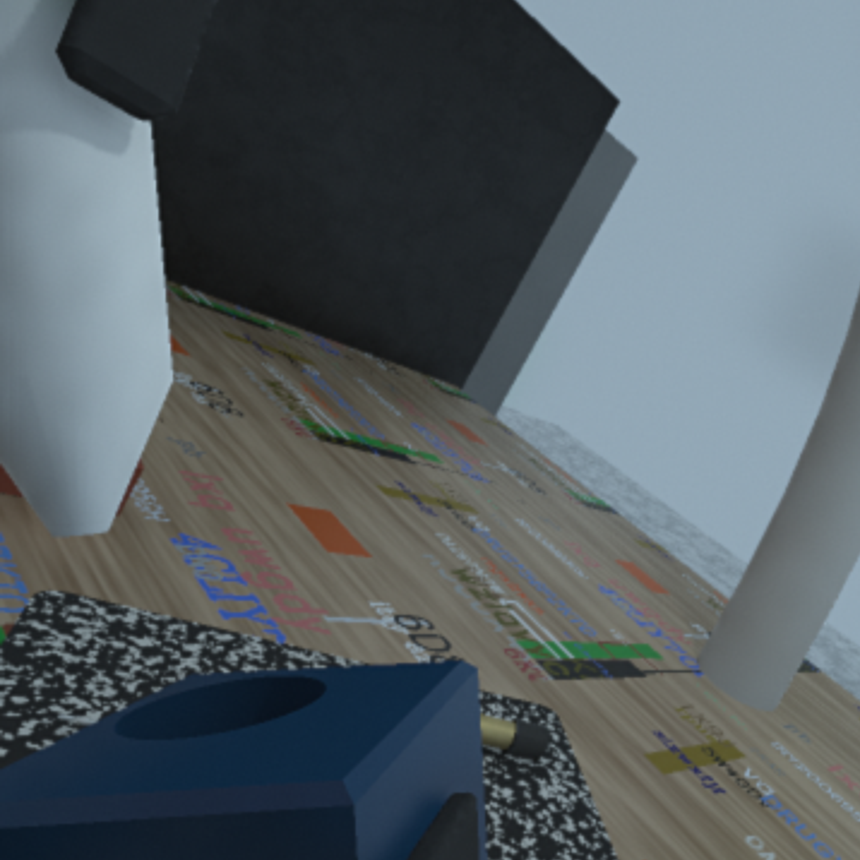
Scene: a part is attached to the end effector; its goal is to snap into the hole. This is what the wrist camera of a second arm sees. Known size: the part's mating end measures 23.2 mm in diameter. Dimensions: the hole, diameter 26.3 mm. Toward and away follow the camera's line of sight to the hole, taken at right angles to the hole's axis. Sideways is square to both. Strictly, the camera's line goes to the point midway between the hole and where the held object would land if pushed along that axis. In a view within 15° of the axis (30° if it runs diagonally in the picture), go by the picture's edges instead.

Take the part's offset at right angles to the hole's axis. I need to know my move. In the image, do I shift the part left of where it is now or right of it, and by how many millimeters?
Right of it, 15 mm

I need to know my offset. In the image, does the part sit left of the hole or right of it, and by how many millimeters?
Left of it, 15 mm
